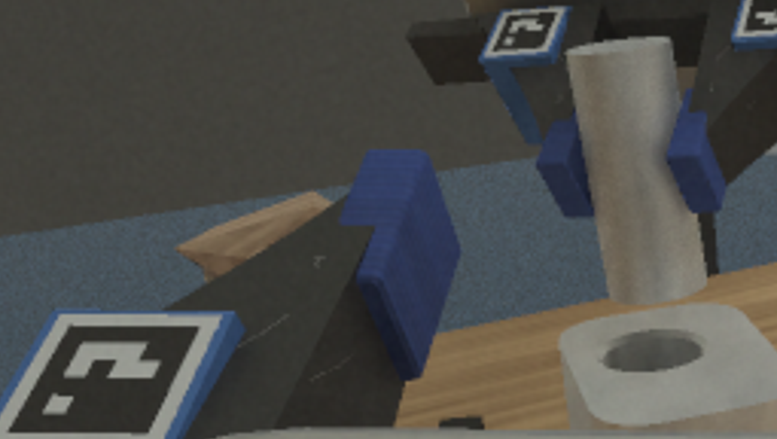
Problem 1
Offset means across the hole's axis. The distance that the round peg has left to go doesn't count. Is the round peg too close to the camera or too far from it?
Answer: Too far
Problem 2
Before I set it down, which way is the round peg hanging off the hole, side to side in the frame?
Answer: Right
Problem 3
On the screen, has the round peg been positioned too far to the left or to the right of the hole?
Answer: It has been positioned too far to the right.
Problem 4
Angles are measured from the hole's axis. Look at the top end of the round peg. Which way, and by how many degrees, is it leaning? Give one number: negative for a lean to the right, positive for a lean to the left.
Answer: +4°
